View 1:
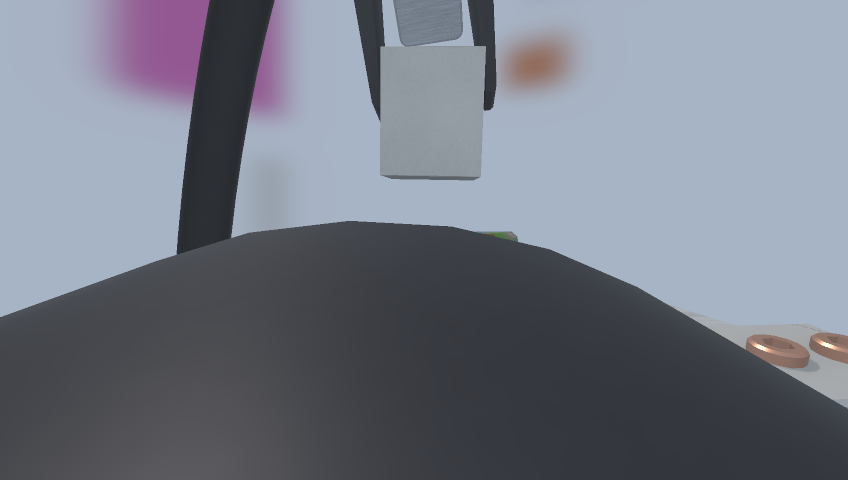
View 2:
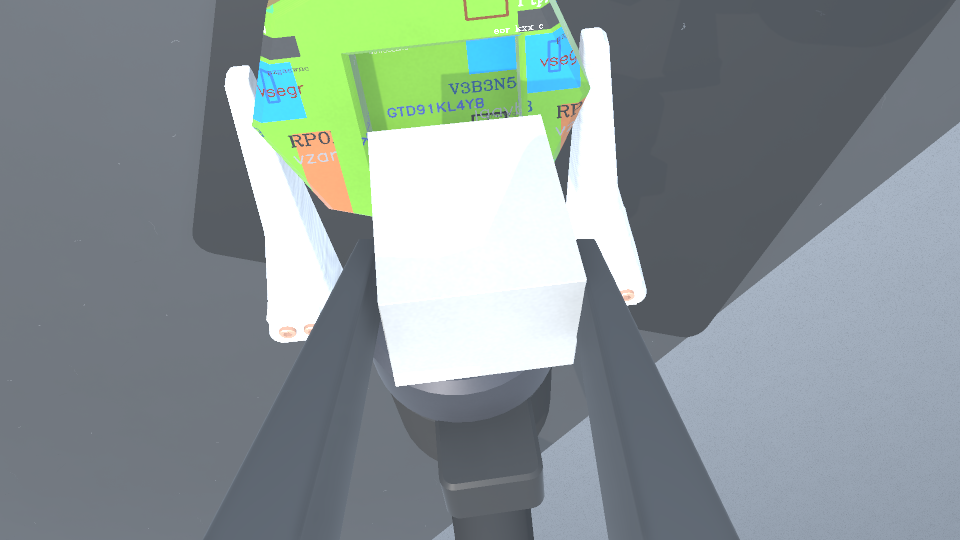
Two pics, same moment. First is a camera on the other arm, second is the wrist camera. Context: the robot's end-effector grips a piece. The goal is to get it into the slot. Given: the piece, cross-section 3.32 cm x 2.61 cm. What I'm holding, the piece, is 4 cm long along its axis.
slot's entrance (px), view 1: (427, 234)
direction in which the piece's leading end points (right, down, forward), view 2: [-0.14, -0.78, 0.61]

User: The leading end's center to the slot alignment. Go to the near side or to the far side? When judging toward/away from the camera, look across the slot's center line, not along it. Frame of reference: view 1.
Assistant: far side

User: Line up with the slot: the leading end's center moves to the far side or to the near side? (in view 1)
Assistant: far side
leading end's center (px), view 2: (457, 171)

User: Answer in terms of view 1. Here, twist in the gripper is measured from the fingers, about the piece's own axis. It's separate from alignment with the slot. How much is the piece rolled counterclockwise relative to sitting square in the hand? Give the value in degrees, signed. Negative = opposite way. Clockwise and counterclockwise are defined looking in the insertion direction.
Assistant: 1
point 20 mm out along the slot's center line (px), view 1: (425, 180)

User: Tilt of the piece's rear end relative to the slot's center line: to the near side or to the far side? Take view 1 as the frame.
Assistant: near side
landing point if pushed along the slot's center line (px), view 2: (452, 112)
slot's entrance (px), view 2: (441, 106)
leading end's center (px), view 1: (431, 178)
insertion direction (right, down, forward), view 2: [-0.08, -0.73, 0.68]
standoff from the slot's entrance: 20.4 mm

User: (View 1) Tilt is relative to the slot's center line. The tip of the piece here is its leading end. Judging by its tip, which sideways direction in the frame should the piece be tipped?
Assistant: Right

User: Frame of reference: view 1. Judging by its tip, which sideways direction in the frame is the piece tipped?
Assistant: Left
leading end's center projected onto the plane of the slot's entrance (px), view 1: (433, 234)
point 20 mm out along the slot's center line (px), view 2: (445, 163)

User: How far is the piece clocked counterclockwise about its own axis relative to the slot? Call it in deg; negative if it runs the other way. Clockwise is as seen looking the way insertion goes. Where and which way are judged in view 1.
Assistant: -3

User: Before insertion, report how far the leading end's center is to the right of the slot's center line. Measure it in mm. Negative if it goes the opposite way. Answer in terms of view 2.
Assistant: 2.3

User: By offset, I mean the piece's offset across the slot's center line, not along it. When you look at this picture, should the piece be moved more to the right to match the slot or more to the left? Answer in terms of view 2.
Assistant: left
